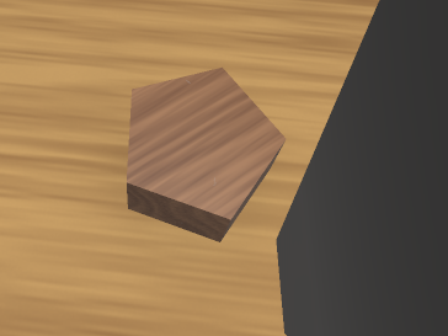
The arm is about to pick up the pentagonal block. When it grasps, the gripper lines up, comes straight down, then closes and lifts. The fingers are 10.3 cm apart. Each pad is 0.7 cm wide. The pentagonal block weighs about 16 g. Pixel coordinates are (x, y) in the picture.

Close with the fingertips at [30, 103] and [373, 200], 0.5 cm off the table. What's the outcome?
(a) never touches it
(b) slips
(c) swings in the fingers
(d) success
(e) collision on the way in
d
